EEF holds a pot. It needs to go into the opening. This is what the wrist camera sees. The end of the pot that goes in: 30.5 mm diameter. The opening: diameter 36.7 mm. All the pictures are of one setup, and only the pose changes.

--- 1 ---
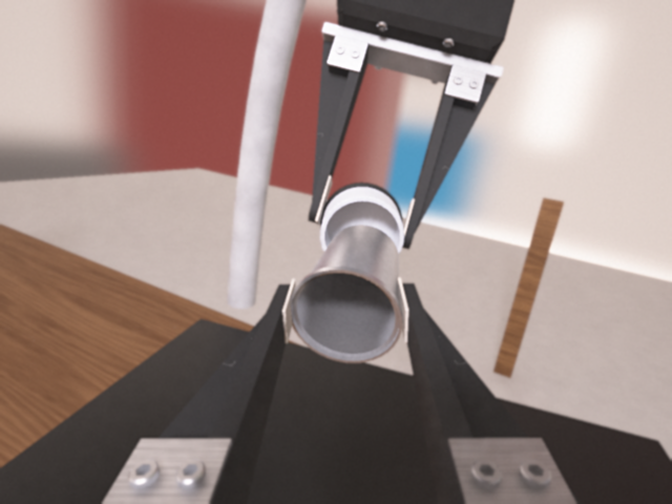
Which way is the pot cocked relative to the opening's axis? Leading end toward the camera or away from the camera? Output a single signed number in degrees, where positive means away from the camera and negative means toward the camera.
-6
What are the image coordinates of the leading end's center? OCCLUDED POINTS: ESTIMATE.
(363, 257)
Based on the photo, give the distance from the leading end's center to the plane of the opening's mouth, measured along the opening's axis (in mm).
24

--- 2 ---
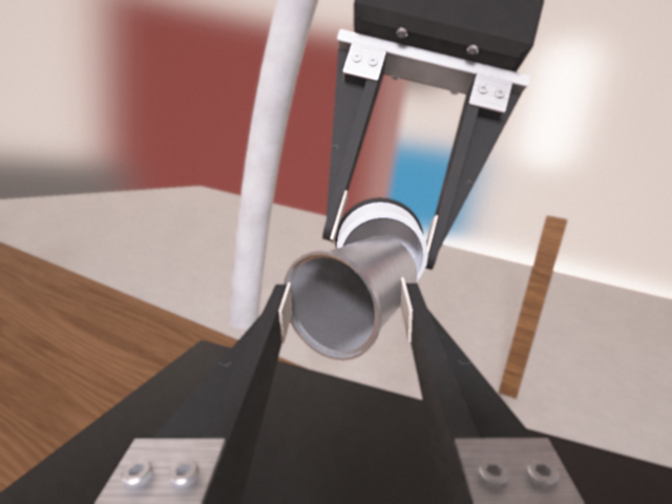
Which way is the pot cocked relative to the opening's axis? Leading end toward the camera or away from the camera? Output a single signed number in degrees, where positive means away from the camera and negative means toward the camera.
9
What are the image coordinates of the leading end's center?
(383, 270)
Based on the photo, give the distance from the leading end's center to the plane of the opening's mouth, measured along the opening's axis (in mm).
9

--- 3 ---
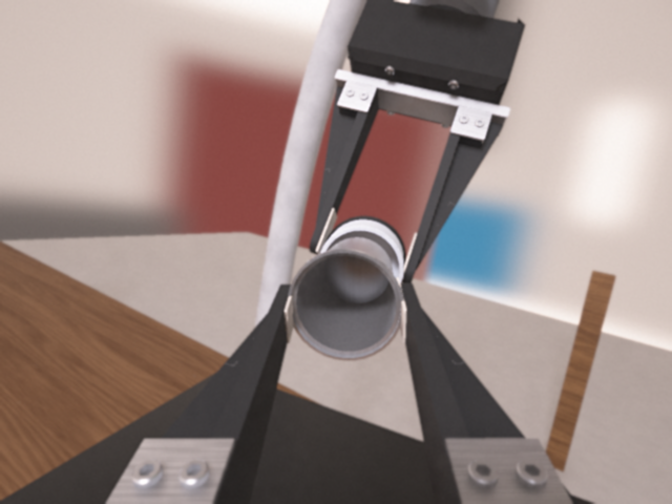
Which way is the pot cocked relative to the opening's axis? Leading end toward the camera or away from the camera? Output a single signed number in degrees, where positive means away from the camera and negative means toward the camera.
0
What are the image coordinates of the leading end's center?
(357, 271)
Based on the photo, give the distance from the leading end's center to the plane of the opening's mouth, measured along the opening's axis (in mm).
15

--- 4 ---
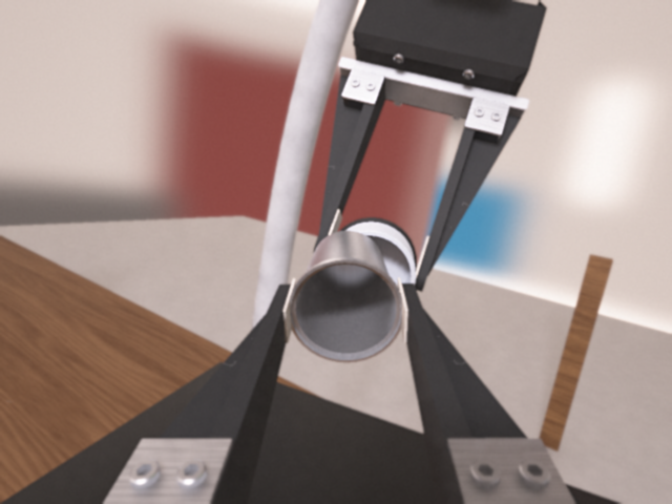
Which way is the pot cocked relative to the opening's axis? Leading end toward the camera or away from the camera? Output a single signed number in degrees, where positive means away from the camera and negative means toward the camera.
-4
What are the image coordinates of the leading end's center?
(347, 263)
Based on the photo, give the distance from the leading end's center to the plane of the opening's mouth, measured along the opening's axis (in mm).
2
